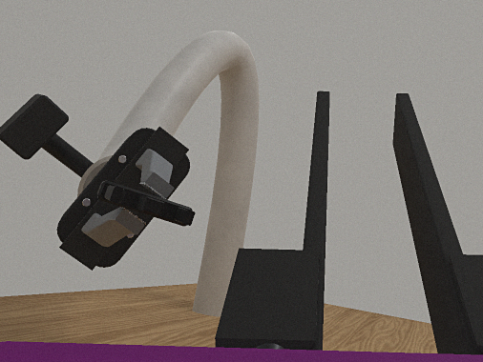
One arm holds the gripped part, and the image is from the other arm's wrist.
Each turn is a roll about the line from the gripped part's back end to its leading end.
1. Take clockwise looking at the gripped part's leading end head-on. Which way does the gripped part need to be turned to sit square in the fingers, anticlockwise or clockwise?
Clockwise
